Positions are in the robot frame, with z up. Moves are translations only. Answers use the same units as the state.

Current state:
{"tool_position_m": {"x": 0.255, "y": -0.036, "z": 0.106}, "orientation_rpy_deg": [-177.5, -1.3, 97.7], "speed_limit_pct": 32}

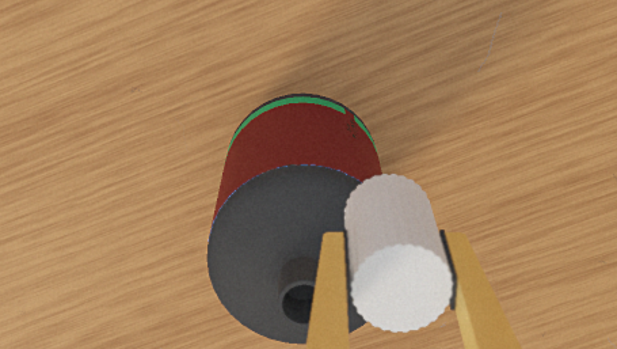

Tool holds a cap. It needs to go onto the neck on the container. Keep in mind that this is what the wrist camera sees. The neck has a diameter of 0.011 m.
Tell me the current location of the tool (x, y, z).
{"x": 0.255, "y": -0.036, "z": 0.106}
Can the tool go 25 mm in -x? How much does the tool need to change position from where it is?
{"x": -0.025, "y": 0.000, "z": 0.000}
